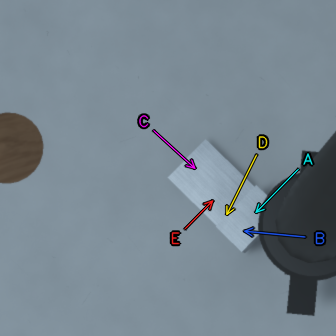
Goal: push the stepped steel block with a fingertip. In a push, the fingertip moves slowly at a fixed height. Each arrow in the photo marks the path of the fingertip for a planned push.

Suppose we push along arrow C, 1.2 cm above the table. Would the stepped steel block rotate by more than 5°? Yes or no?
No
